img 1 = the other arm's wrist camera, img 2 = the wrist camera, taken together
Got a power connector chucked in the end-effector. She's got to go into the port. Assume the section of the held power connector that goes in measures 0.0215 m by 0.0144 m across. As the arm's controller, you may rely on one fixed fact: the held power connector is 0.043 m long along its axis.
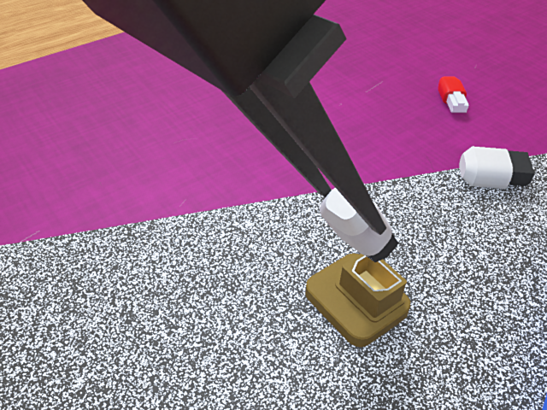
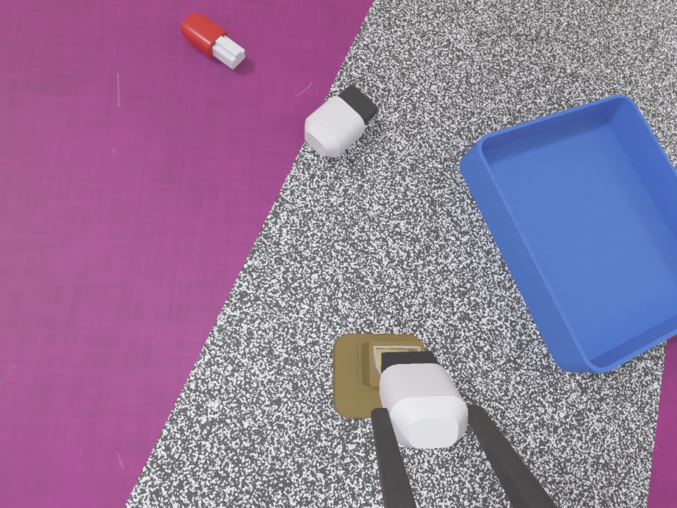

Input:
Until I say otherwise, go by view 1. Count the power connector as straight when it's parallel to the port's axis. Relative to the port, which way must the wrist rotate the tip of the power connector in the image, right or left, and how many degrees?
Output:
Left, 22 degrees
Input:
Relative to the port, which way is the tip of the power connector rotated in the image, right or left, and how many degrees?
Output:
Right, 22 degrees
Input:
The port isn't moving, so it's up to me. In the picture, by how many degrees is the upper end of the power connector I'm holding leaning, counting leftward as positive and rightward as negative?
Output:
22°
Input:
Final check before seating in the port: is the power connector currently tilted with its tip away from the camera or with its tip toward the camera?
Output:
It is tilted with its tip 22° away from the camera.
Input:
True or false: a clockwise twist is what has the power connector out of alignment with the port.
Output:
False
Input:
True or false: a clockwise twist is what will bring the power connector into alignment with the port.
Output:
True
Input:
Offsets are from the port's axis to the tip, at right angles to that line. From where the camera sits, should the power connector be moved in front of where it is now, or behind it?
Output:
in front
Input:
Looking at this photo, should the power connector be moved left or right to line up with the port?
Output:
It should be moved right.
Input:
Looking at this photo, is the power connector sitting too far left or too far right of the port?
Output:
It's sitting too far left.
